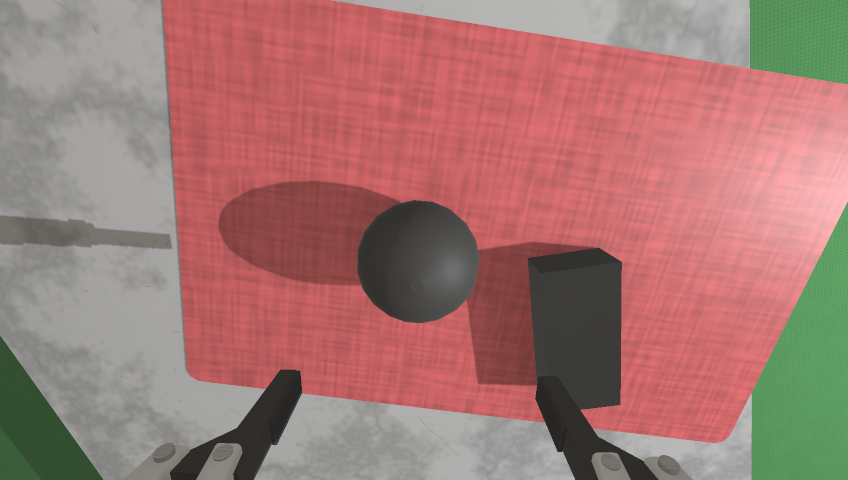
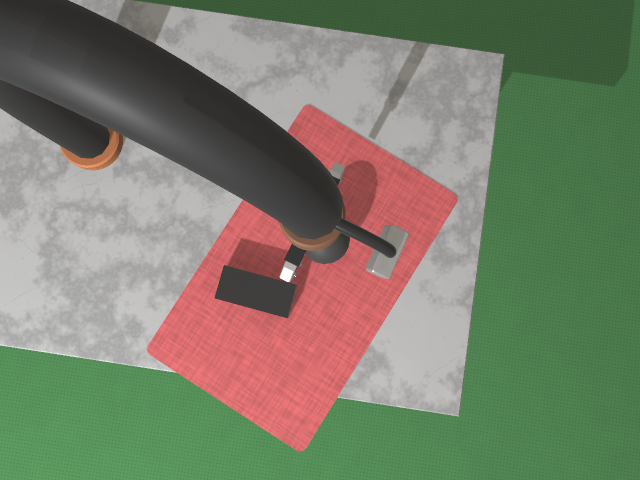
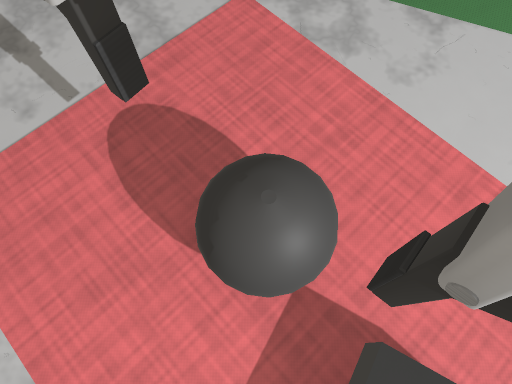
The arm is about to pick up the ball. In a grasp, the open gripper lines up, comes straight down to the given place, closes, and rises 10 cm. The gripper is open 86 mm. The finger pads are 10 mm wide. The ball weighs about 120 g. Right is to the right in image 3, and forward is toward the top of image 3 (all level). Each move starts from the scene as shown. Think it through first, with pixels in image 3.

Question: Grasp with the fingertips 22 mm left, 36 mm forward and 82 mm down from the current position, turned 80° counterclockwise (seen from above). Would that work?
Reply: Open fingertips: (139, 232) and (270, 135)
Their height above the table: 40 mm
Way in: clear.
The fingers overlap it by 13 mm from their tips.
They only catch its edge, so the first finger pushes it aside.
Answer: No.

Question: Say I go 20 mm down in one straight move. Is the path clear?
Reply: Path of the gripper's tip: (244, 173) to (246, 200)
Height above the table: 122 mm to 102 mm
Nothing is in the way.
Answer: Yes.

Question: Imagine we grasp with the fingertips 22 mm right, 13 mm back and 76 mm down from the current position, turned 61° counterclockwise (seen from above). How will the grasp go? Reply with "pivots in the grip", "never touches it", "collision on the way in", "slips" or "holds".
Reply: Open fingertips: (208, 308) and (381, 238)
Their height above the table: 47 mm
Way in: clear.
The fingers overlap it by 15 mm from their tips.
They meet a corner or a slope.
That's too steep for friction to hold.
Answer: slips

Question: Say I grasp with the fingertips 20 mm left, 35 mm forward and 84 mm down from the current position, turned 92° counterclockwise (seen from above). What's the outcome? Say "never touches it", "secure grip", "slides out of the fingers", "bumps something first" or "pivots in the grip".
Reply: Open fingertips: (155, 248) and (261, 130)
Their height above the table: 38 mm
Way in: clear.
The fingers overlap it by 17 mm from their tips.
They meet a corner or a slope.
That's too steep for friction to hold.
Answer: slides out of the fingers

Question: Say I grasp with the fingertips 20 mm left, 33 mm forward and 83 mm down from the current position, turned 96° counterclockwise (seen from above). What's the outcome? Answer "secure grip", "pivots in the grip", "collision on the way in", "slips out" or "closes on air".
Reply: Open fingertips: (159, 254) and (257, 128)
Their height above the table: 40 mm
Way in: clear.
The fingers overlap it by 17 mm from their tips.
They meet a corner or a slope.
That's too steep for friction to hold.
Answer: slips out
